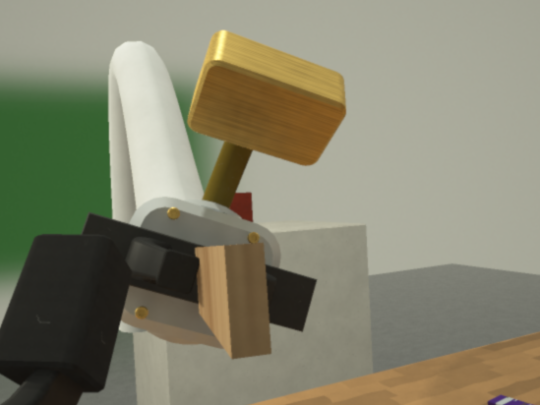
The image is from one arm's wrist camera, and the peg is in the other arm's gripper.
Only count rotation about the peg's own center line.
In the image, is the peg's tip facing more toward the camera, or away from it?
toward
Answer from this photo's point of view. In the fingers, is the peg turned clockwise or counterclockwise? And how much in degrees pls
counterclockwise, 21°
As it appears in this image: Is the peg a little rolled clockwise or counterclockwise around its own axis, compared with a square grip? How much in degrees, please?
counterclockwise, 21°
